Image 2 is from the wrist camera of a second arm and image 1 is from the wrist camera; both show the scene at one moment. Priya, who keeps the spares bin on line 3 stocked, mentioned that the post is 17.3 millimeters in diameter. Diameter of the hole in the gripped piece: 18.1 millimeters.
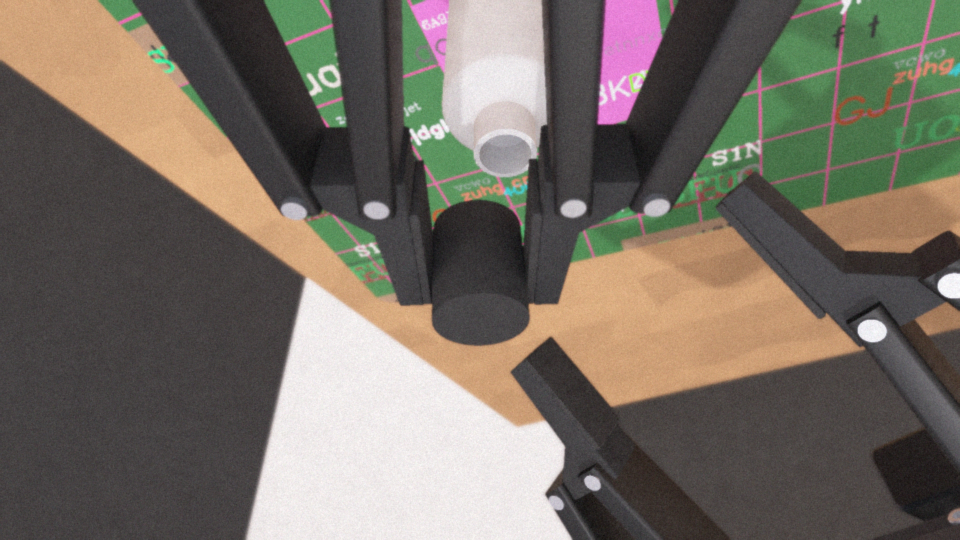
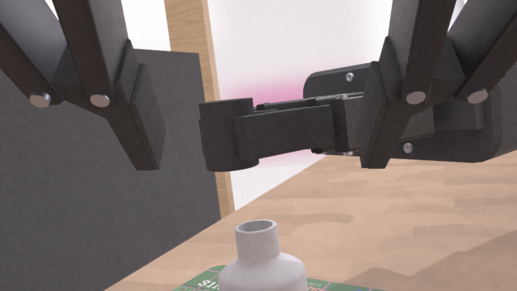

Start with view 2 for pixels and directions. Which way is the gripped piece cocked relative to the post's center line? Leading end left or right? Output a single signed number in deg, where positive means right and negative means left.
-1
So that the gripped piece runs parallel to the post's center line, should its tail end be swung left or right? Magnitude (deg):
Left, 1°
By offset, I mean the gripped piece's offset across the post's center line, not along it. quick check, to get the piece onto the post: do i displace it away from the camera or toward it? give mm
toward the camera, 5.3 mm
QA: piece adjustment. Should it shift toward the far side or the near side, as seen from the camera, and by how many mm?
Near side, 5.3 mm
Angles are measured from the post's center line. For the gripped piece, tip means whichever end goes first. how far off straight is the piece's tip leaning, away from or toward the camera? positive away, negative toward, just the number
+2°
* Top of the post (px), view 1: (505, 154)
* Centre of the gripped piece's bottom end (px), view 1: (476, 229)
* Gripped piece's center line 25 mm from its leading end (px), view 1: (480, 313)
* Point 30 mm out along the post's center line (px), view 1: (508, 239)
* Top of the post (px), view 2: (255, 225)
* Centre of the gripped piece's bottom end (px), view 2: (233, 166)
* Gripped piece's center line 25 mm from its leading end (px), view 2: (226, 105)
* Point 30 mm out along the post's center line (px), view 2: (246, 152)
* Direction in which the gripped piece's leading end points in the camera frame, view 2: [0.10, 0.99, 0.13]
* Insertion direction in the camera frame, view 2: [0.12, 0.99, 0.10]
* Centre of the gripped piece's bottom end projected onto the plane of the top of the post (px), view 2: (240, 224)
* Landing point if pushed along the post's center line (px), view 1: (477, 161)
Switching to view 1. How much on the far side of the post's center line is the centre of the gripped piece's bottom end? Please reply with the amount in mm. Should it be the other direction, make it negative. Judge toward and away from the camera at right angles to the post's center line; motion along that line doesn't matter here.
2.3
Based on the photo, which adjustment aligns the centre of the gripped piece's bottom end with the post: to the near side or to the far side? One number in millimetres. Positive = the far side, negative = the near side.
-2.3
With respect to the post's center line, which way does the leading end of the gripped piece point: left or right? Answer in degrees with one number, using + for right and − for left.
-2
